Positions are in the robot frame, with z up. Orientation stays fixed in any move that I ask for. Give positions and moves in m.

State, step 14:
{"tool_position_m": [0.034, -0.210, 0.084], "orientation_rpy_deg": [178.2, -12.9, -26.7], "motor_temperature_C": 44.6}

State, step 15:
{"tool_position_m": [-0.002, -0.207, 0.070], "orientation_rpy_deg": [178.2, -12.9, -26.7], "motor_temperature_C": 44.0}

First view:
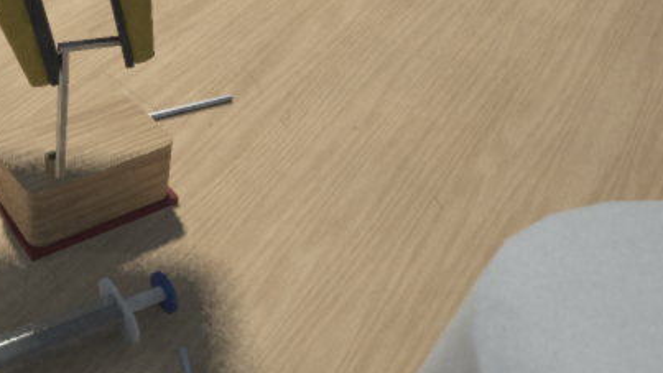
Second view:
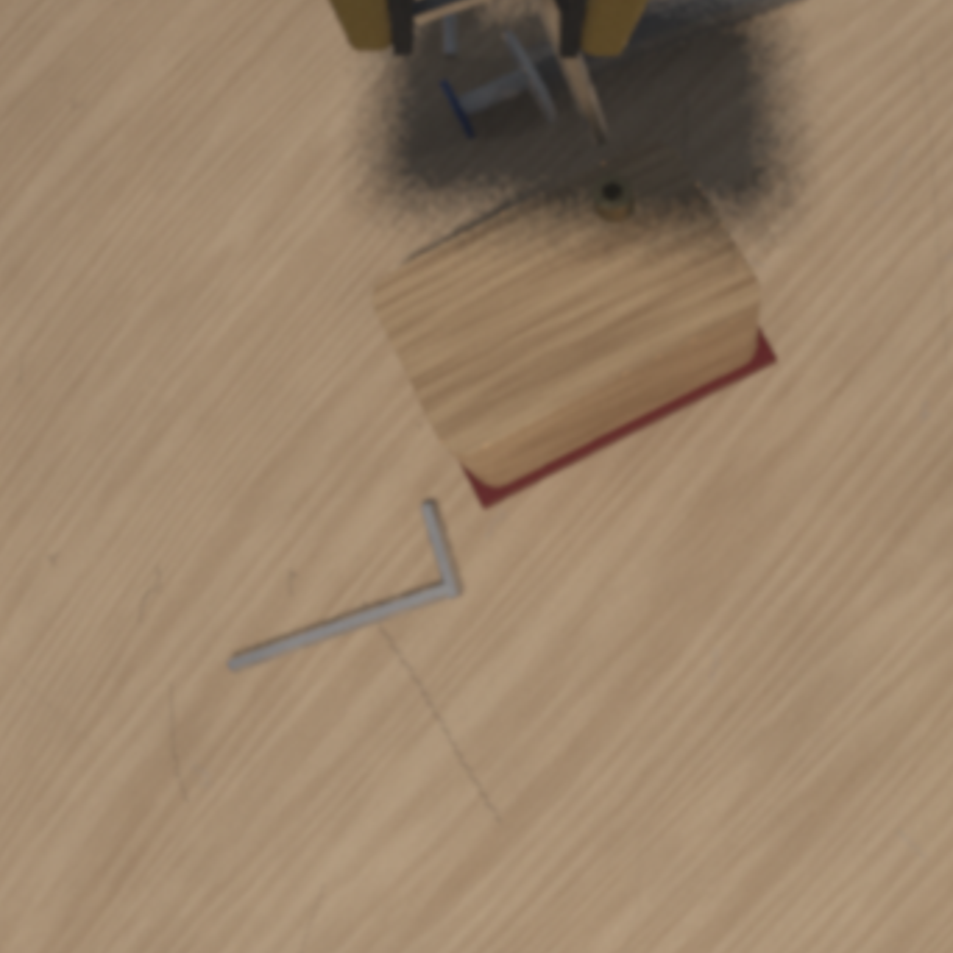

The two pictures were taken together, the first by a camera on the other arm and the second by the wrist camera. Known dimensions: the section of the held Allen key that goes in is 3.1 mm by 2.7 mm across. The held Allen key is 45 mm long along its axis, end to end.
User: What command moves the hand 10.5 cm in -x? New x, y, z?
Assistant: [-0.107, -0.207, 0.070]
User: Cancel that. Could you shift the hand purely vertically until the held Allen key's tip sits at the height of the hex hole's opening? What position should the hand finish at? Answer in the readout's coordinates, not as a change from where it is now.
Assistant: [-0.002, -0.207, 0.070]
